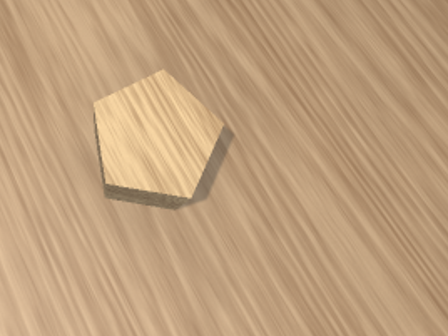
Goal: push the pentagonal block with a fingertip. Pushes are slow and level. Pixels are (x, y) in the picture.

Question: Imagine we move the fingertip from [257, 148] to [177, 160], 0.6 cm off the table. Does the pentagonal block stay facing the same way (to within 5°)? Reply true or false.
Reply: true
